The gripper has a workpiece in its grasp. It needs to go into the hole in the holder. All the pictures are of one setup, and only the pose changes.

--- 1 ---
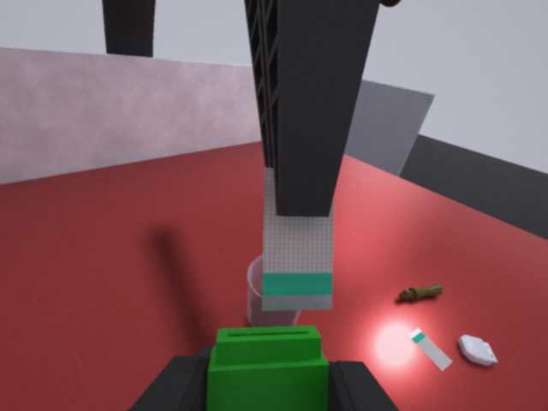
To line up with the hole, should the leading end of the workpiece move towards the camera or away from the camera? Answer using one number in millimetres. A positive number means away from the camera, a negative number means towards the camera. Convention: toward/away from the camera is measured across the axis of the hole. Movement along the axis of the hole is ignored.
-6
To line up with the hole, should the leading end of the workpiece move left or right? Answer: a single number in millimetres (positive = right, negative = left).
-7
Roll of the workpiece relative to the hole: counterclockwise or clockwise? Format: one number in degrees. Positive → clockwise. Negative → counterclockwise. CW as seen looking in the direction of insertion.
2
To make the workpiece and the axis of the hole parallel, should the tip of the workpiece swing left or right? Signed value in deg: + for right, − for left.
0

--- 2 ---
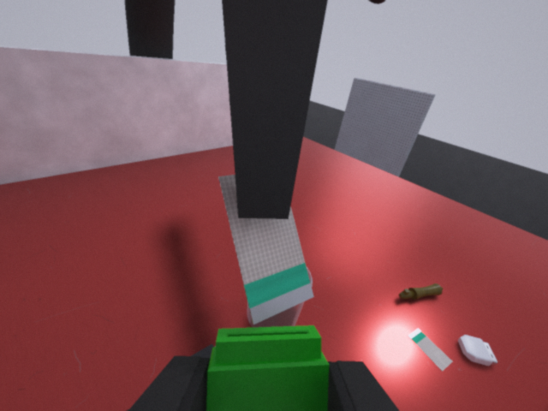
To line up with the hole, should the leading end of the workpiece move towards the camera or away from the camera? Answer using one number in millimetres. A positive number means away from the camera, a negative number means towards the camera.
-5
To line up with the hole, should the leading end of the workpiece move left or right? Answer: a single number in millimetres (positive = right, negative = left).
-4
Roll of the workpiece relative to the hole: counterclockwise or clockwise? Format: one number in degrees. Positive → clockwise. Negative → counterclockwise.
-21
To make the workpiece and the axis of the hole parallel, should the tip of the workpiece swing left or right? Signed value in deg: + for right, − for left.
-16

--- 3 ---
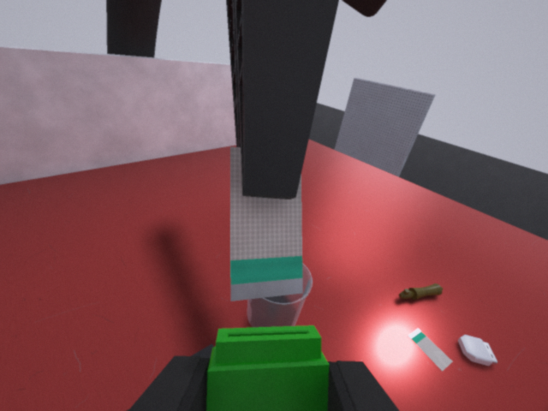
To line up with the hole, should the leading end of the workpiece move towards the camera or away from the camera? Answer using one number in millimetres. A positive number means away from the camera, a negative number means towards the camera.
-2
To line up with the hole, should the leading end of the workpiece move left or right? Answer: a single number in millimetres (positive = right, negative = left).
0
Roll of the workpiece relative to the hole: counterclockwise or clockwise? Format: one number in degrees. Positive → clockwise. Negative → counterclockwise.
-10
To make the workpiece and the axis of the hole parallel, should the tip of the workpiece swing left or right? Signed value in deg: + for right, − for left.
-2

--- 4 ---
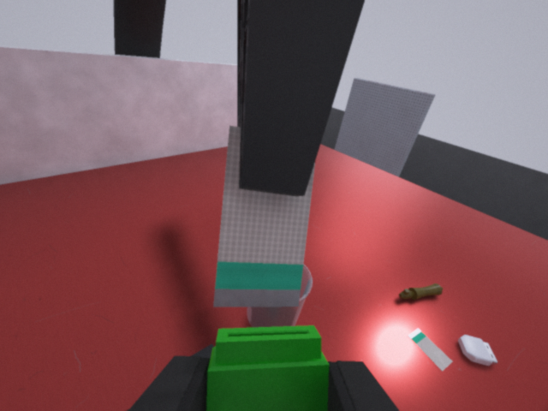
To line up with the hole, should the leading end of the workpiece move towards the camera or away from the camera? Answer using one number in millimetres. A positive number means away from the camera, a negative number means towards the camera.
6
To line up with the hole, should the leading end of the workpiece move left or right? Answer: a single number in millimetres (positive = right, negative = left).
3
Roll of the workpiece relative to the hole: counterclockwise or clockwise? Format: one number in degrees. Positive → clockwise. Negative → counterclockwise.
-5
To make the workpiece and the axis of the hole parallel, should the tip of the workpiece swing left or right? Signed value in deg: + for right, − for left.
4

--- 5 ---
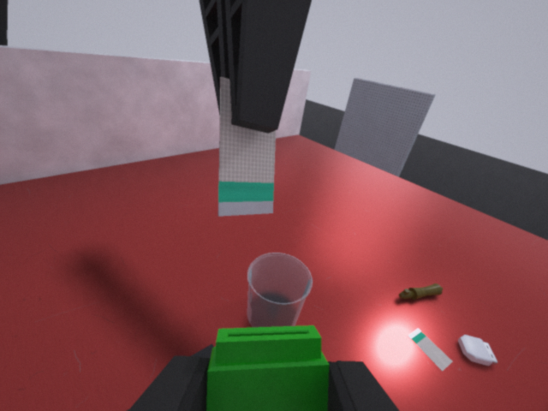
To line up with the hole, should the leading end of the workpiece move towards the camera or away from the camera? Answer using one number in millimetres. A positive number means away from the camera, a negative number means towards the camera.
-15
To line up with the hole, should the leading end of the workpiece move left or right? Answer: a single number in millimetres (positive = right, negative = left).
7
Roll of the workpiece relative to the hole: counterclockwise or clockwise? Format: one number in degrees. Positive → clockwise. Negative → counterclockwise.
-29
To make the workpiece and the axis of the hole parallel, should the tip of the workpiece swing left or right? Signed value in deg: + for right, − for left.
0

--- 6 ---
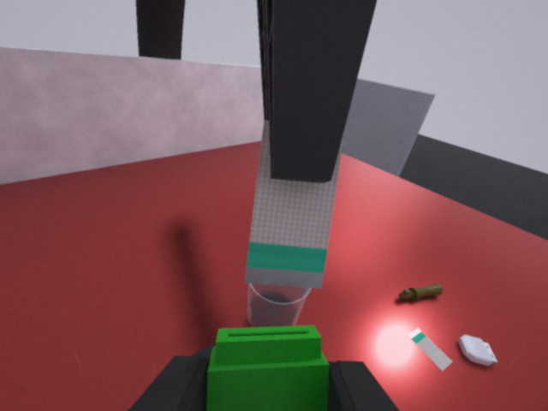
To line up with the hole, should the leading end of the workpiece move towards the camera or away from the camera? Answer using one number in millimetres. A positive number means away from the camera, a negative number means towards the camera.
1
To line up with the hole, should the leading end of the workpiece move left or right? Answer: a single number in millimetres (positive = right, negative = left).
-3
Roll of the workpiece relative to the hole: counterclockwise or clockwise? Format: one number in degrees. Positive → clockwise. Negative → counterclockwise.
0
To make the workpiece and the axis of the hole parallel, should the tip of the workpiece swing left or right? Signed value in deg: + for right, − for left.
6

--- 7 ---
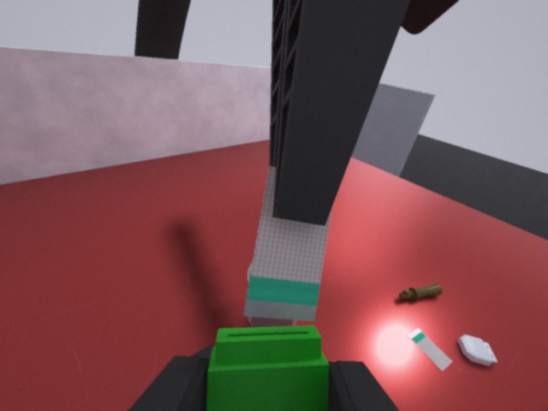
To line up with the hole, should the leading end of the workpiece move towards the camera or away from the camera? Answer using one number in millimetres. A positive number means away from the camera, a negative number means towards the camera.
-2
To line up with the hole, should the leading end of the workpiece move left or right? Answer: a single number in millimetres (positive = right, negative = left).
-3
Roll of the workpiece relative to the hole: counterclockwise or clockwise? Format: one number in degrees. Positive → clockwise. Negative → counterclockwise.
-7
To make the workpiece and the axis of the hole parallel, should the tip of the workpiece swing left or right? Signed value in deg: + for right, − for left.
8
